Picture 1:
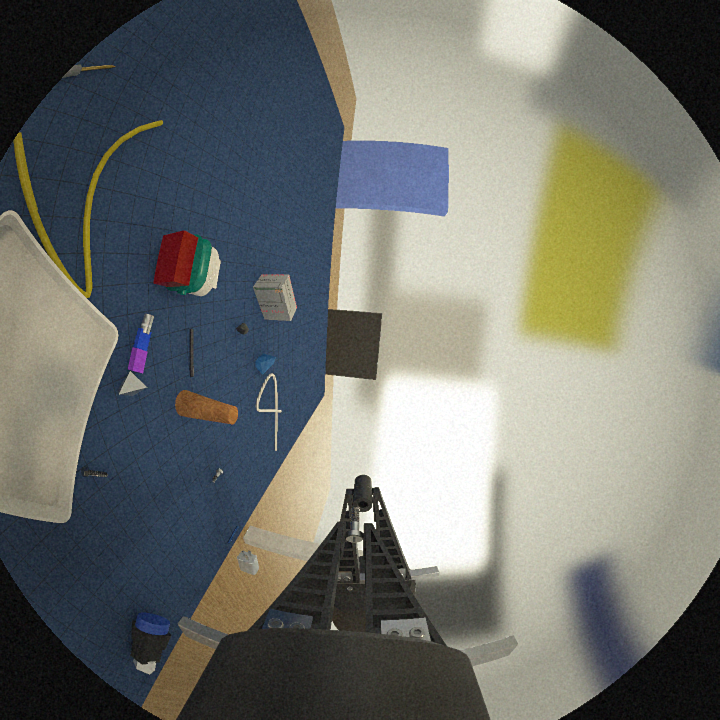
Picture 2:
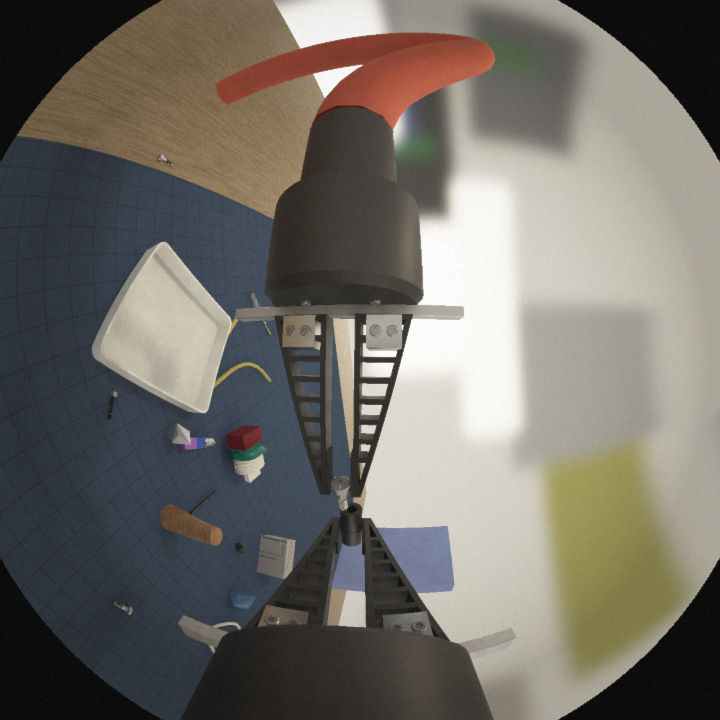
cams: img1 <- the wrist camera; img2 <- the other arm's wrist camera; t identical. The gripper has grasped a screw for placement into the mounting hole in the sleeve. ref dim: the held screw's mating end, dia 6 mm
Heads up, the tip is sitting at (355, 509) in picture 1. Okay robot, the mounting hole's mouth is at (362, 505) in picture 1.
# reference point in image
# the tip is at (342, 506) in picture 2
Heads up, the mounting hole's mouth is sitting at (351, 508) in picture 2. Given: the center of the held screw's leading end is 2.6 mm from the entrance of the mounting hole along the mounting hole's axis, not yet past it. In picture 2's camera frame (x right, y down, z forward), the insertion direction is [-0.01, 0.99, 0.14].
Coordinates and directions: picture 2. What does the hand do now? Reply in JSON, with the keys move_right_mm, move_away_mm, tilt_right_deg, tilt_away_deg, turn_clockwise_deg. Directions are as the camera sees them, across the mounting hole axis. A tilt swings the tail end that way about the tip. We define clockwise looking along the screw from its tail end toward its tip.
{"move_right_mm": 4.9, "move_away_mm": 1.1, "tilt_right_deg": 2, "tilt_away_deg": 15, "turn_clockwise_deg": 0}
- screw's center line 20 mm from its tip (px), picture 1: (354, 534)
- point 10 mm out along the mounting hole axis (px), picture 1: (362, 514)
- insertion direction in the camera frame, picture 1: [0.02, -0.14, 0.99]
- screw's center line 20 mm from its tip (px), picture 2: (340, 487)
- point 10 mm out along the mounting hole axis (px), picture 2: (350, 496)
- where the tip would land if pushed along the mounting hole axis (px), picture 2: (343, 510)
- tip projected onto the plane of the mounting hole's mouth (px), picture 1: (355, 507)
